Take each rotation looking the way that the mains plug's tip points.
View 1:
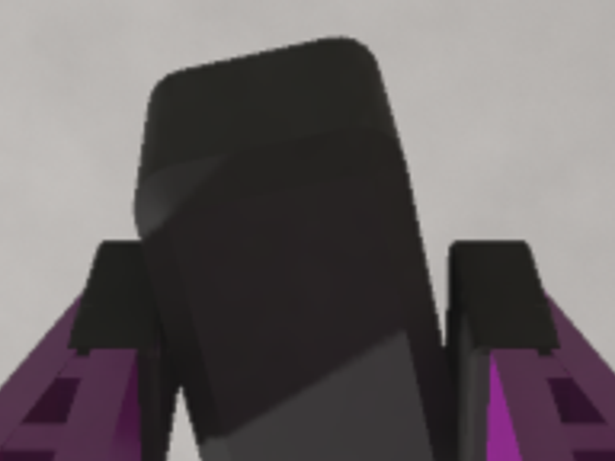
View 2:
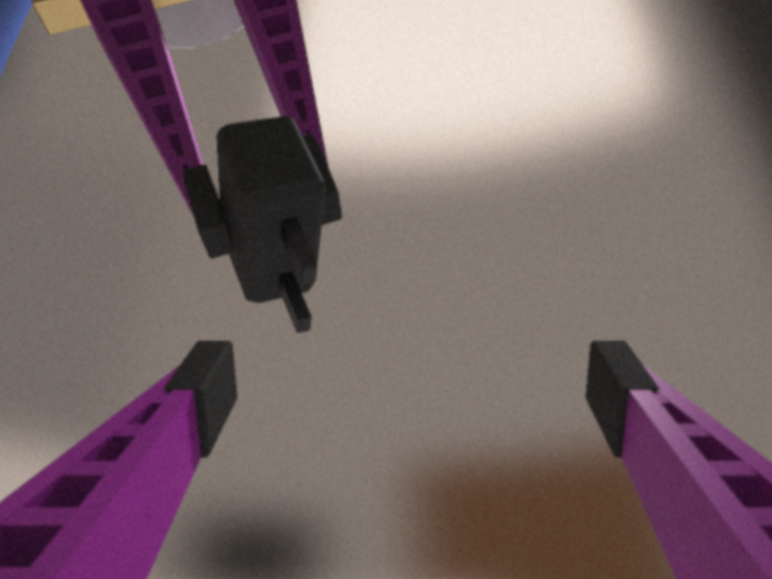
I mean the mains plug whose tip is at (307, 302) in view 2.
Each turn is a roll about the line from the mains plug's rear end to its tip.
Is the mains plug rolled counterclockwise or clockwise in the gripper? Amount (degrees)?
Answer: counterclockwise, 12°

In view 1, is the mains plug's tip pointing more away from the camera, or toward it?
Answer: away
